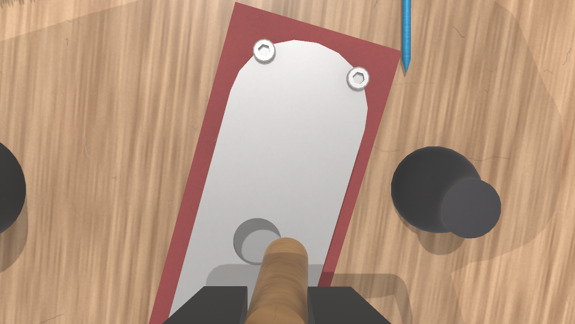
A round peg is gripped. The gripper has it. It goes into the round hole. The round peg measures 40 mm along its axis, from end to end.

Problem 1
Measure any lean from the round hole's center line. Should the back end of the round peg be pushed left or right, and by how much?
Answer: Right, 3°

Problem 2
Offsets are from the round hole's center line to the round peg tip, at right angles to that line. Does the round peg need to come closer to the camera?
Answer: Yes.

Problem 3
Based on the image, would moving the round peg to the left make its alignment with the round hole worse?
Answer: No

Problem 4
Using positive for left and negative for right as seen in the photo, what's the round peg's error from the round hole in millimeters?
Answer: -7.4 mm
